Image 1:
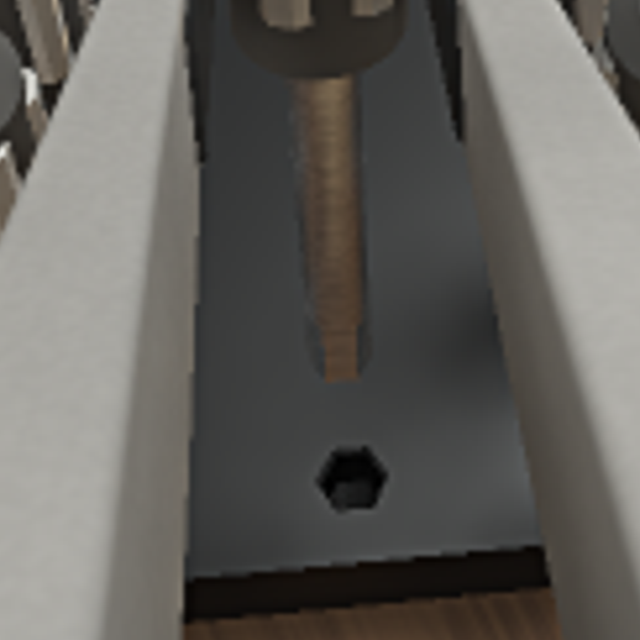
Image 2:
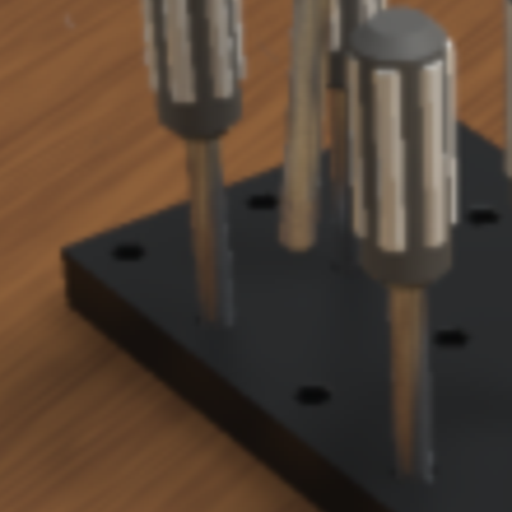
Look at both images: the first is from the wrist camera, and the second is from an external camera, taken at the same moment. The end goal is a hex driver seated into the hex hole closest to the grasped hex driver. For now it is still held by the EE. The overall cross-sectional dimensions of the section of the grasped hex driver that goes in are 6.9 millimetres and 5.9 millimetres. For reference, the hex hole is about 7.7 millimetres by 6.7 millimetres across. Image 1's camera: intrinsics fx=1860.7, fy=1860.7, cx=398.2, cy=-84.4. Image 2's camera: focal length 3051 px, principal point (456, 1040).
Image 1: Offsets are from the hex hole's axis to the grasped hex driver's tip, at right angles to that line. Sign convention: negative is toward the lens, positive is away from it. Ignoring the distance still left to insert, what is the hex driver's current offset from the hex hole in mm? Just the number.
-1.1

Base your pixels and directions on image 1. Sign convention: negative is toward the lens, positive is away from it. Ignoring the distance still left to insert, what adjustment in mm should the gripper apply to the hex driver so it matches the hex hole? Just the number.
1.1

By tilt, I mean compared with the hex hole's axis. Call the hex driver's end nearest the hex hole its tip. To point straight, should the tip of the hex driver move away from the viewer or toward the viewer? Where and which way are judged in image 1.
away

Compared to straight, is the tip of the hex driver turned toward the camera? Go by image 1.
Yes

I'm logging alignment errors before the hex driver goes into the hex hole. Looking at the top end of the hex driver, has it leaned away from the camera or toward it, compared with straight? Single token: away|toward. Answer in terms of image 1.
away
